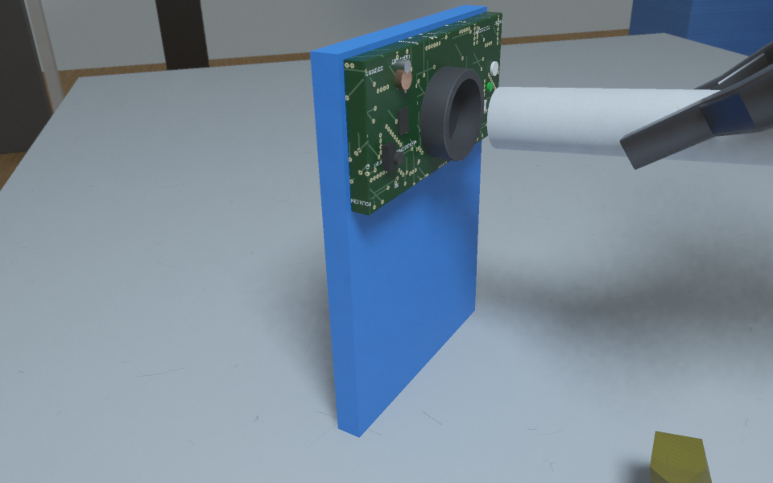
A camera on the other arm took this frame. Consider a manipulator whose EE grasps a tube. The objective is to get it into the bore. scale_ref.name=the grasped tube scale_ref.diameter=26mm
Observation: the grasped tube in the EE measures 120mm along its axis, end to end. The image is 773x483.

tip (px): (498, 118)
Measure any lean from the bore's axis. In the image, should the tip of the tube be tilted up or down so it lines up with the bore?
up
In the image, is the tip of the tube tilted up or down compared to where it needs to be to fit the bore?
down
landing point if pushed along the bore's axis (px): (474, 114)
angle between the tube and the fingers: 30 degrees
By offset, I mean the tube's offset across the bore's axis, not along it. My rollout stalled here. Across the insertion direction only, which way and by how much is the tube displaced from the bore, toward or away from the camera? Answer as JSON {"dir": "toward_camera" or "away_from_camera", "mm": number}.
{"dir": "away_from_camera", "mm": 9.1}
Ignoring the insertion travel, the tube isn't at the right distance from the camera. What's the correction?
Bring it closer to the camera.
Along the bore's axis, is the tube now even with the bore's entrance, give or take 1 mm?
no
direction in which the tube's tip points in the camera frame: [-0.86, -0.13, 0.50]
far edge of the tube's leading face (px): (509, 119)
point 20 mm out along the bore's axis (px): (509, 122)
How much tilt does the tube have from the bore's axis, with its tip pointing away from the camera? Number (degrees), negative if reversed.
0
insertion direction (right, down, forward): [-0.85, -0.22, 0.48]
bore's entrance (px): (465, 115)
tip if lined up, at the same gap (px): (490, 119)
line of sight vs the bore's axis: 66 degrees
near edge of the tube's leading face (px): (487, 116)
